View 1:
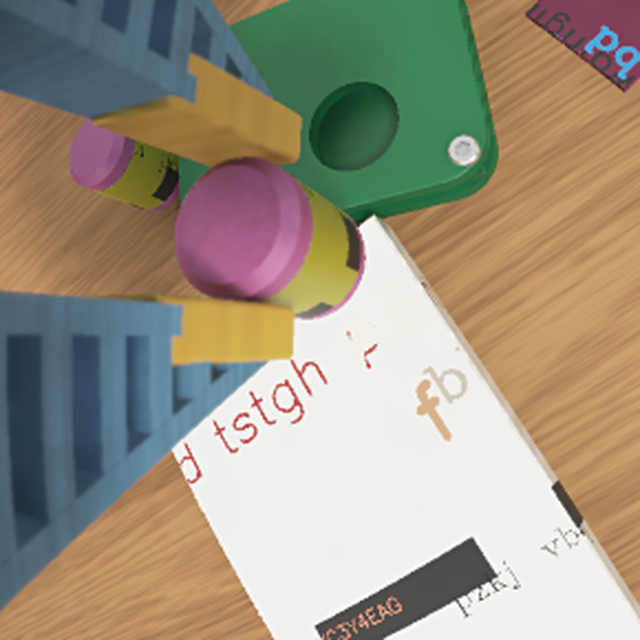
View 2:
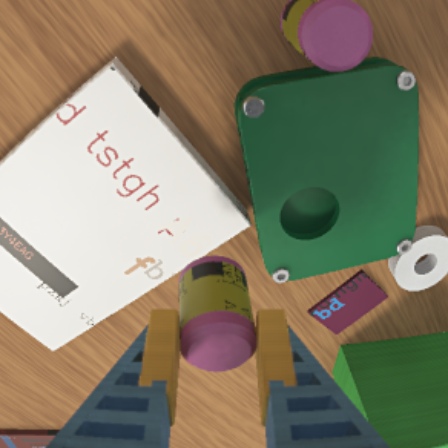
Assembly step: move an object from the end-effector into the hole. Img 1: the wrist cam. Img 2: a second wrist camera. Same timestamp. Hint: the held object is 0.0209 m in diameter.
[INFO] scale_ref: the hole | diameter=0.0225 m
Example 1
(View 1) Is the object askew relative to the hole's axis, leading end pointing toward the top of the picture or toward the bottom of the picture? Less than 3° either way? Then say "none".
none
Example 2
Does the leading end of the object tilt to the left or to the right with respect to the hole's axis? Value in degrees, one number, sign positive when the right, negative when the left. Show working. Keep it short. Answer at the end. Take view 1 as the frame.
Leading end at (314, 263)
30 mm back along its center line: (227, 223)
If it were straight, that would be at (217, 222)
The difference has a component of 10.7 px to the right
At about 5.89 px/mm, that's 10.7 / 5.89 = 1.8 mm
Its rear end leans asin(1.8 / 30) = 3° that way, so its leading end points to the left
Final answer: -3
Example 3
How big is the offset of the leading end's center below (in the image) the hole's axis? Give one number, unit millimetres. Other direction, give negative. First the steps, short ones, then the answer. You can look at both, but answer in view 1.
Leading end at (314, 263), hole at (352, 125)
Gap along the axis ≈ 24.6 mm
Pushed straight in, it lands at (367, 285)
Its miss has a component of 162.7 px toward the bottom of the picture
Scale that way ≈ 4.33 px/mm
Offset = 162.7 / 4.33 = 37.6 mm
Final answer: 37.6
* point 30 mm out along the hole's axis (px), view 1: (289, 67)
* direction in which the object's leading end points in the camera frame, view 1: [0.27, 0.09, 0.96]
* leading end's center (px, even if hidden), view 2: (212, 276)
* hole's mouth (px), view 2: (310, 214)
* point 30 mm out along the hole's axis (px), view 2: (334, 265)
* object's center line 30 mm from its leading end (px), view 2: (219, 352)
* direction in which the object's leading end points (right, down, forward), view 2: [-0.07, -0.58, 0.81]
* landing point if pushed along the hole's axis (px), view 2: (206, 233)
